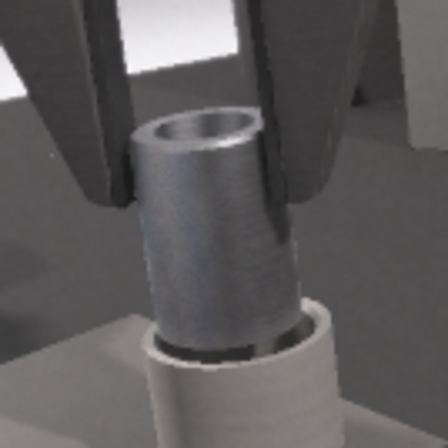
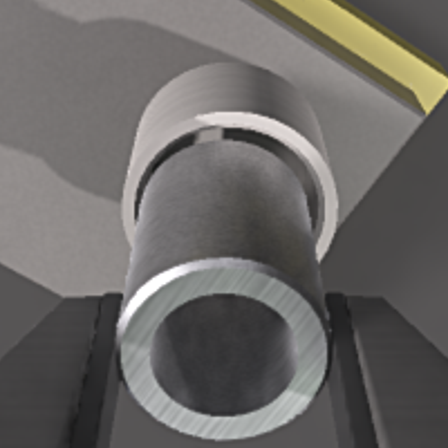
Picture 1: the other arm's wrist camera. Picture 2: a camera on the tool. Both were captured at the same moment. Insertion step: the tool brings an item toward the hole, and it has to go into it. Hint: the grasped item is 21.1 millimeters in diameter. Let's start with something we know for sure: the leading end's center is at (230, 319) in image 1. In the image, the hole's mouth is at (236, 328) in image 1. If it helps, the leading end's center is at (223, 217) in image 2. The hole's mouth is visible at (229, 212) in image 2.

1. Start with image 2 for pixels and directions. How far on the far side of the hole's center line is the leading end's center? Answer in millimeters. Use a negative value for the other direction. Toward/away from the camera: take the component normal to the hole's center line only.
0.0
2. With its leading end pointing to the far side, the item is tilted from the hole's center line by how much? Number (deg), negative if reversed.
0.0
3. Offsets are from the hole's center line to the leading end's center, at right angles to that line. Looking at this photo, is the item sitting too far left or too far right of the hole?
It's sitting too far left.
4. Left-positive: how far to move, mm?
-0.7 mm
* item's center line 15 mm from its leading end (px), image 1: (216, 220)
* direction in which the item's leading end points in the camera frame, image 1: [0.13, 0.92, 0.37]
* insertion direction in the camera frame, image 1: [0.13, 0.92, 0.37]
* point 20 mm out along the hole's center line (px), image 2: (230, 299)
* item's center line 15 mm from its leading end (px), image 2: (223, 281)
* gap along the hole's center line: 1.4 mm
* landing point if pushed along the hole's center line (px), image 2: (223, 212)
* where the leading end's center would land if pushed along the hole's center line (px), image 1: (231, 328)
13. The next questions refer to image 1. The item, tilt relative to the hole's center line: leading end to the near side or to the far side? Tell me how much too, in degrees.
0.0°
